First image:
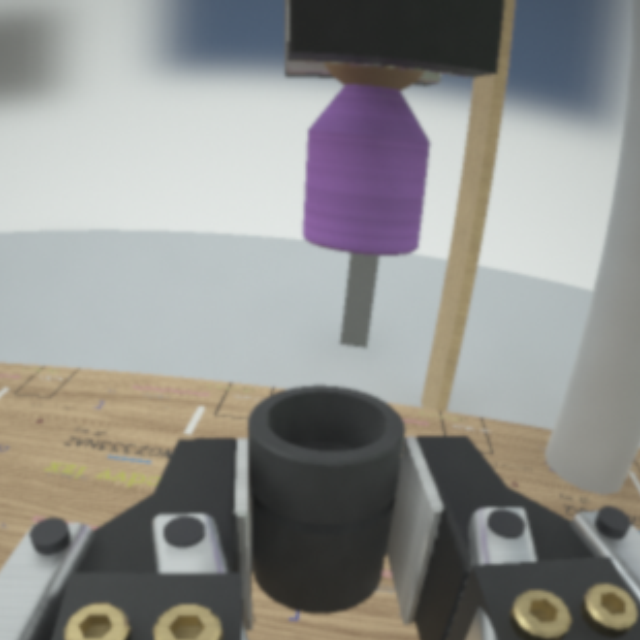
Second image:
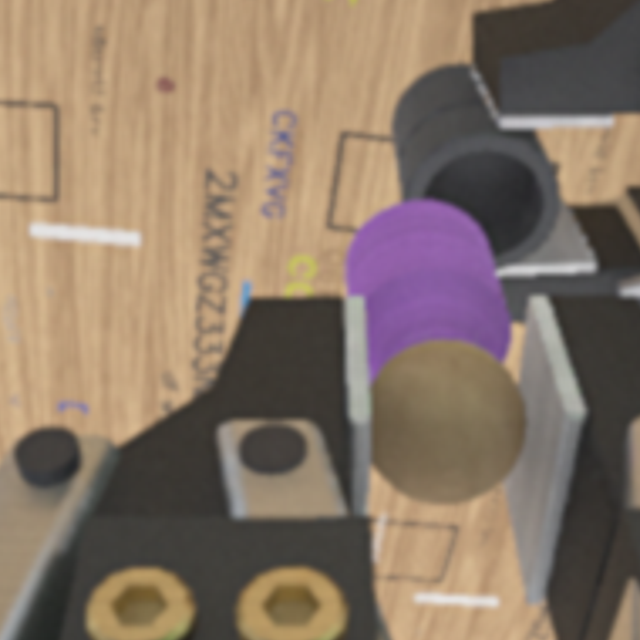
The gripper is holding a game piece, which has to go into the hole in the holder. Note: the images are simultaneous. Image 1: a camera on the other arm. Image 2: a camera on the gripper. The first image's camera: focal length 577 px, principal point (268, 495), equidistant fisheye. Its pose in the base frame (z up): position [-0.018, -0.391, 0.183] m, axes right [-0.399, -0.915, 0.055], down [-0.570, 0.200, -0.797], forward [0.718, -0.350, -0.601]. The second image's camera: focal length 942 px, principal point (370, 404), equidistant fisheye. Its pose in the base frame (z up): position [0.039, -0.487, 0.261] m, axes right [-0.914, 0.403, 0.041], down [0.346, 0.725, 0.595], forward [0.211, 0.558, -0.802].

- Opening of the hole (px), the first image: (327, 418)
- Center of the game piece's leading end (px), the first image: (360, 242)
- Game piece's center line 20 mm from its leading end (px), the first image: (371, 105)
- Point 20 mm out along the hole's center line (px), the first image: (333, 281)
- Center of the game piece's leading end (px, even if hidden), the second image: (418, 263)
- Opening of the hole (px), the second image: (483, 206)
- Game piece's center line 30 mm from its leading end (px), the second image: (445, 431)
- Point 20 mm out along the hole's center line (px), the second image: (505, 284)
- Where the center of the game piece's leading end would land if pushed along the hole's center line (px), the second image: (404, 175)
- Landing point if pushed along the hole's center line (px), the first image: (351, 384)
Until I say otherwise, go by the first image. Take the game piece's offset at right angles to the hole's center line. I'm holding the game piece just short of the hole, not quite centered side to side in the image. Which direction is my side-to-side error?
Rightward.
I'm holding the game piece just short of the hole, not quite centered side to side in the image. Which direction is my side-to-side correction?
Leftward.
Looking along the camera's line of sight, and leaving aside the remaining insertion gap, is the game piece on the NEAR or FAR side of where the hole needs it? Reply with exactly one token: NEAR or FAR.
FAR
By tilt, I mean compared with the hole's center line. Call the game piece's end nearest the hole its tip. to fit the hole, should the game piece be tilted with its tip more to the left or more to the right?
right
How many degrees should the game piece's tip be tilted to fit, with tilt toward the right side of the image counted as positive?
2°
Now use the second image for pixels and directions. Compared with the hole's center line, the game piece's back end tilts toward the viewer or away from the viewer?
Toward
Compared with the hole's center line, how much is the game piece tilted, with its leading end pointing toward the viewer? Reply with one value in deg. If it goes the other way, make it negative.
-2
